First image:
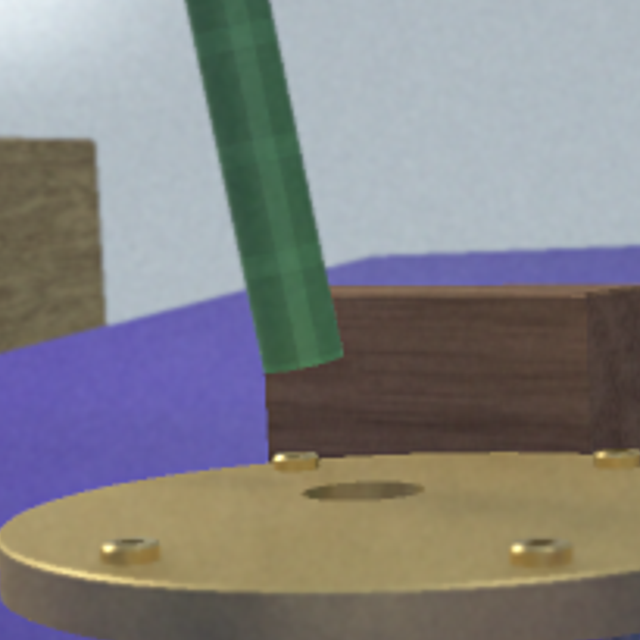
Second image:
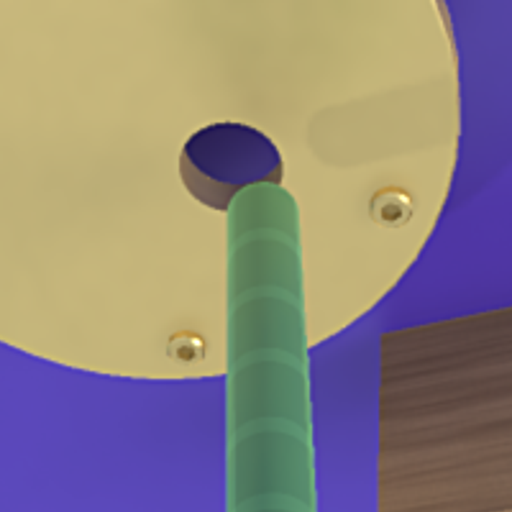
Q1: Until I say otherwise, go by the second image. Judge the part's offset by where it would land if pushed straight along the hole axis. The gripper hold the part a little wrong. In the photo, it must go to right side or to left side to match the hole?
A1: Left side
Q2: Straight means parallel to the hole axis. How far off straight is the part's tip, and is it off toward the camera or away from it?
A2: 9°, away from the camera
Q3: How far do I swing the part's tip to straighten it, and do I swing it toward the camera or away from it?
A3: 9°, toward the camera
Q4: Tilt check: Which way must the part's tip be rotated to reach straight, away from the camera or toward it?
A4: The tip must be rotated 9° toward the camera.
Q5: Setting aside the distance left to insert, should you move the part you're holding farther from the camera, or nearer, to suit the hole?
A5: Farther
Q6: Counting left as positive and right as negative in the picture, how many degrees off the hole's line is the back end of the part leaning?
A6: -3°
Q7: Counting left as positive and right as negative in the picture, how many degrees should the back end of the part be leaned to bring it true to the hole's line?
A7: 3°
